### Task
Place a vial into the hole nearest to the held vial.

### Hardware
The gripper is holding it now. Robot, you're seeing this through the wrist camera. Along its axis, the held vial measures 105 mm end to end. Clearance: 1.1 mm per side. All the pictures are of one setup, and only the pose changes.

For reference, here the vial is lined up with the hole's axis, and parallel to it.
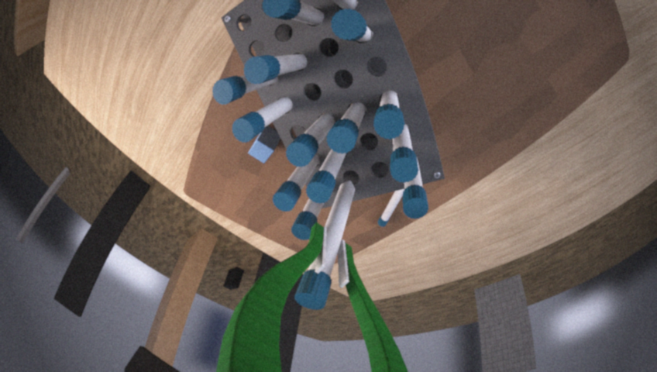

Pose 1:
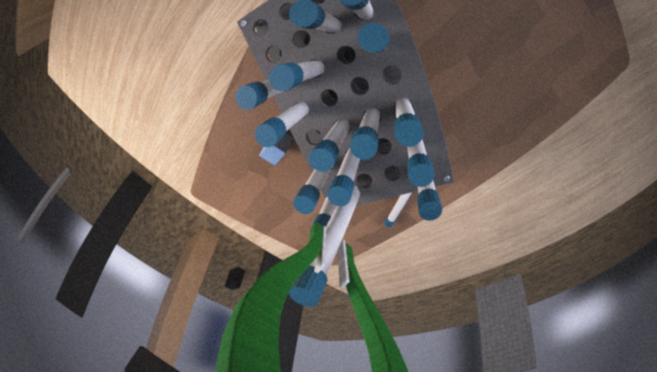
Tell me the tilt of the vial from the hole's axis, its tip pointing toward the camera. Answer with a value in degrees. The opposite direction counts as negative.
-2.6
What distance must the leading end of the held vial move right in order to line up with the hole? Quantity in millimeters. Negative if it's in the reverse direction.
5.8
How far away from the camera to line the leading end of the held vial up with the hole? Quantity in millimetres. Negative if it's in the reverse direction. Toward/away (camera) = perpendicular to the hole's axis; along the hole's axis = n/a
0.8
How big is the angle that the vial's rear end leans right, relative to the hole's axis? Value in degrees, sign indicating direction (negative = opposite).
-4.6
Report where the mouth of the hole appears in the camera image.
[364, 180]
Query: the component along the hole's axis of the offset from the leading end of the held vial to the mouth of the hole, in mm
13.4 mm

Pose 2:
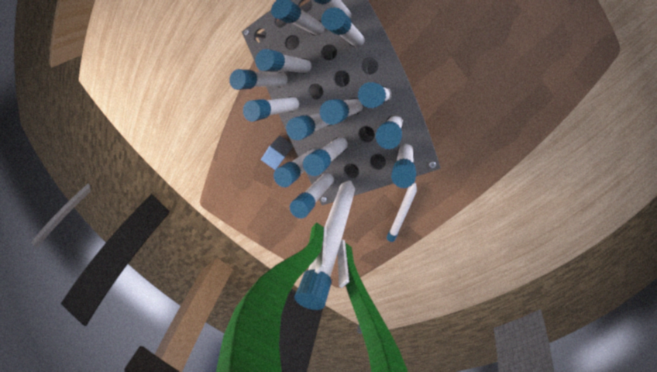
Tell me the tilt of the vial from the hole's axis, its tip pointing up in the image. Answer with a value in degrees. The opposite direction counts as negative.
9.2
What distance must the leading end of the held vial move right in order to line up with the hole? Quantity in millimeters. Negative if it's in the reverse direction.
-3.3
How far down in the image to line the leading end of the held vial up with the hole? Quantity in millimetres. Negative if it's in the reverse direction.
-2.1
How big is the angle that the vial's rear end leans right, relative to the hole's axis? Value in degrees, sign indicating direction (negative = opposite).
4.6
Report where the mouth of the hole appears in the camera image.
[351, 171]
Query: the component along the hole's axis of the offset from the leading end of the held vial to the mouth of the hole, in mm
19.3 mm

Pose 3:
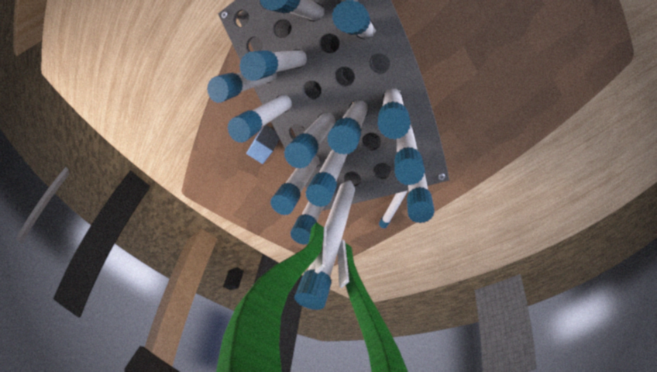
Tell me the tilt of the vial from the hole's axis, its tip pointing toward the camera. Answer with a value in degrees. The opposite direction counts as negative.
0.0
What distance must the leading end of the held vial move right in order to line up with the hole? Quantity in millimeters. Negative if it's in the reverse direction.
1.3
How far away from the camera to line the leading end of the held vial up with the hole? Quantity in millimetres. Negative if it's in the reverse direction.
-2.9
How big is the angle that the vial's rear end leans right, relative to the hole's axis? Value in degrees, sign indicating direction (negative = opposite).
0.0
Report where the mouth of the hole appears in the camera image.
[352, 179]
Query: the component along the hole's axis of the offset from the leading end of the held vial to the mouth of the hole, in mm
0.2 mm

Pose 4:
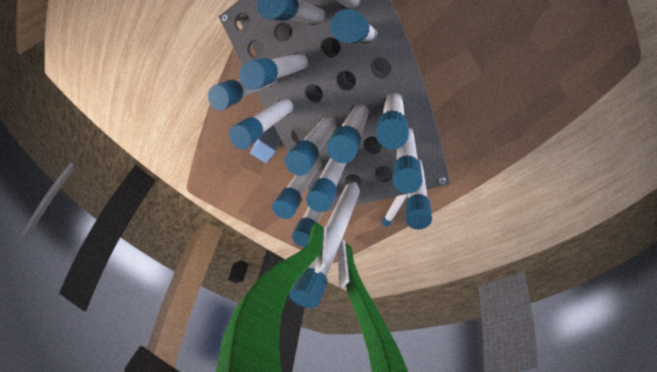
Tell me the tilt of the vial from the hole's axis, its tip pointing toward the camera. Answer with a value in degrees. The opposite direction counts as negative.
-1.7
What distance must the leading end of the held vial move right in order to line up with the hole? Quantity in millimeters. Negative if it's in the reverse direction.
-1.5
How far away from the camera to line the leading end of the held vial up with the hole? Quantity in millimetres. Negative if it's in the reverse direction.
-0.5
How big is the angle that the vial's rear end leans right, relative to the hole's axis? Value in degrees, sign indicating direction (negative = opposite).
-3.1
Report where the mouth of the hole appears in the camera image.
[353, 181]
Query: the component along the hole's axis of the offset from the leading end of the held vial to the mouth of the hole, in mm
1.1 mm

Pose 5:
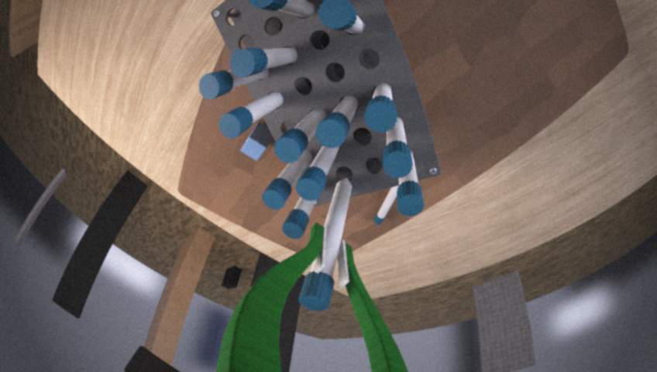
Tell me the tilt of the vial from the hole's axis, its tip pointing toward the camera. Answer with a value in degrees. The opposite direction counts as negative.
0.7
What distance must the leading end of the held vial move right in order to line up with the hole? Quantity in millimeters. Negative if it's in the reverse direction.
-2.5
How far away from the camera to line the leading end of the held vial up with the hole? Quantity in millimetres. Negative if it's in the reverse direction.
-2.6
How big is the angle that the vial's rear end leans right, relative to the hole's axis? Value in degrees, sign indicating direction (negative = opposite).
2.0
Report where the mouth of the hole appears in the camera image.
[344, 174]
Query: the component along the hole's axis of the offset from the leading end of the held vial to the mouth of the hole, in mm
2.0 mm

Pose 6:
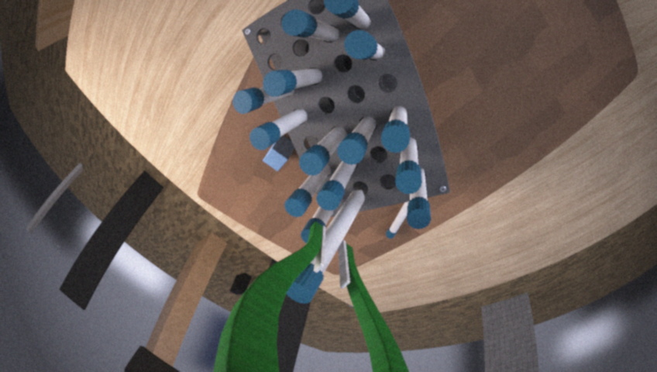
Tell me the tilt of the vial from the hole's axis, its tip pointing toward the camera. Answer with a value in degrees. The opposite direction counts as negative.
-2.0
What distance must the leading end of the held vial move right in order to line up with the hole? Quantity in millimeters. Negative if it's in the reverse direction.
-1.3
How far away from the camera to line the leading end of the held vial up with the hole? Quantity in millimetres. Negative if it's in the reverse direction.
4.6
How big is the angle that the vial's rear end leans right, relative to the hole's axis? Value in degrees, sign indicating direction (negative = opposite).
-5.1
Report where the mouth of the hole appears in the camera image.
[360, 188]
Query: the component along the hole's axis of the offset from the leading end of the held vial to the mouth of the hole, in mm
11.5 mm

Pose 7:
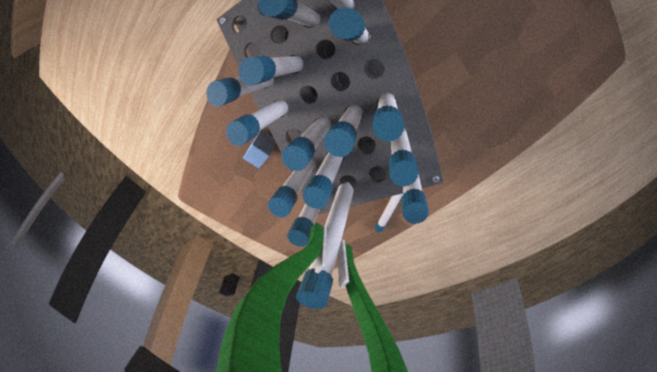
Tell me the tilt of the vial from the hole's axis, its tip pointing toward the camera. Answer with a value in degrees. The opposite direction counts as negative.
0.0
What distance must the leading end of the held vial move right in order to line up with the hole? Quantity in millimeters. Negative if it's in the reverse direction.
-0.1
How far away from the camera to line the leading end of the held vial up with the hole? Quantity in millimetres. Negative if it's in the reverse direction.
-0.2
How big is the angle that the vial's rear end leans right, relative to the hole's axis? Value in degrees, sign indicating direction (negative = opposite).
0.1
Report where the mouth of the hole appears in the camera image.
[347, 182]
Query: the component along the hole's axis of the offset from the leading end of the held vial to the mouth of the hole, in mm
0.8 mm
